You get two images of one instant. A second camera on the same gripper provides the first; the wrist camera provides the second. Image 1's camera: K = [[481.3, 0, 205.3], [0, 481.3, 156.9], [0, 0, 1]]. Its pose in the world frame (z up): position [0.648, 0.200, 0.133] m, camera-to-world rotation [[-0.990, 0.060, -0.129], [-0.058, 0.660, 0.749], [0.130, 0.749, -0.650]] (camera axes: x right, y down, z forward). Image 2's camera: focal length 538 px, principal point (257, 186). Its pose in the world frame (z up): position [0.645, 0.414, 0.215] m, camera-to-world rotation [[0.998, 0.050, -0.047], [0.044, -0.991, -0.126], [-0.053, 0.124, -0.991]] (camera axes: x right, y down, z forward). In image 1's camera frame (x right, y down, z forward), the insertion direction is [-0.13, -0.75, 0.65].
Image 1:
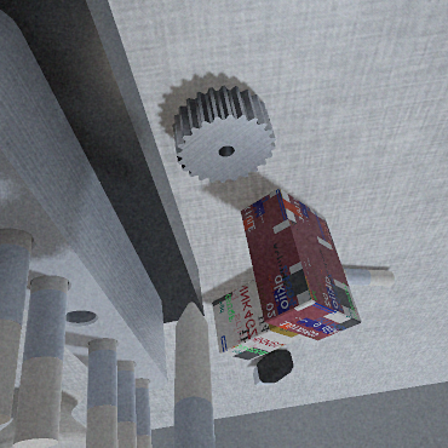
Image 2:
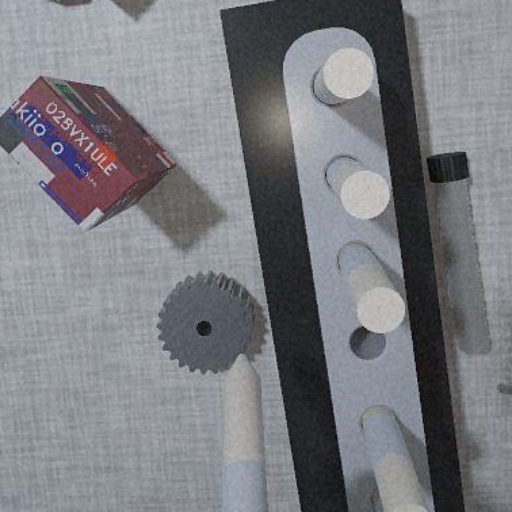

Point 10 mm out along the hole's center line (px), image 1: (78, 350)
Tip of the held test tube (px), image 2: (242, 356)

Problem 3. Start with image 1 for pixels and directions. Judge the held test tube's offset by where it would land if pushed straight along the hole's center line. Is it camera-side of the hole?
Yes.

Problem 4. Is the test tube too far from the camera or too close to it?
Too close to the camera, by 6.8 mm.
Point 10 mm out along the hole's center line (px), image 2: (373, 359)

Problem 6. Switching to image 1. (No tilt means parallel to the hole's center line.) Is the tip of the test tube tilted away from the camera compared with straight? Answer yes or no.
yes

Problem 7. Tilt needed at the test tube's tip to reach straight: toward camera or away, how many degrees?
Toward, 21°
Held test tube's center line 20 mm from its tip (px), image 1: (192, 357)
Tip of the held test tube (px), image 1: (191, 305)
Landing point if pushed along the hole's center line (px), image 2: (242, 354)

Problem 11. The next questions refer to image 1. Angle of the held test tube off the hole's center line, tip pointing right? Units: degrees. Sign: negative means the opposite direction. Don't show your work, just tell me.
7

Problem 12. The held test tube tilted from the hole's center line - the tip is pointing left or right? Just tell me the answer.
Right
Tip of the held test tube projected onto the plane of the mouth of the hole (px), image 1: (191, 300)
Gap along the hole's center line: 1.7 mm
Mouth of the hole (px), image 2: (368, 344)
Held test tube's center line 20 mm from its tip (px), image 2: (243, 415)
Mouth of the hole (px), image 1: (79, 318)
